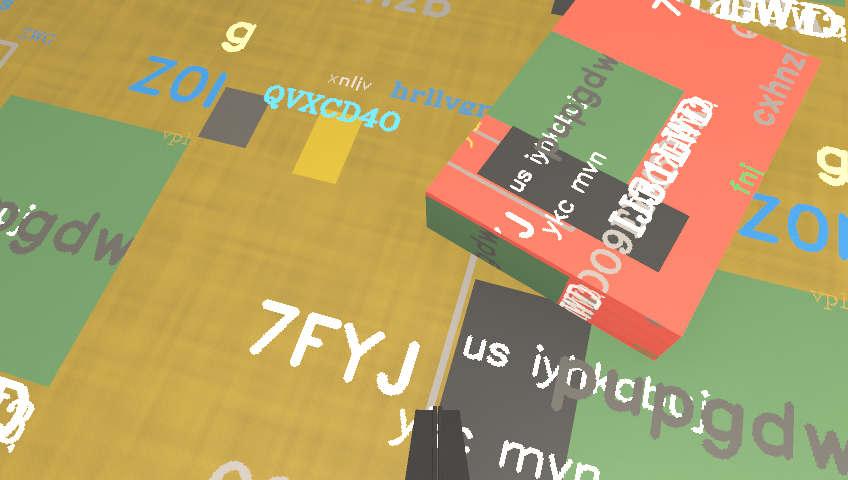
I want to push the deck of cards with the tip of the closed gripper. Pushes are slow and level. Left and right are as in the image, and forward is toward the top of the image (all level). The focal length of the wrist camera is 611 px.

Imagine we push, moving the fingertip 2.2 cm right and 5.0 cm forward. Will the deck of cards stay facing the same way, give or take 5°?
No
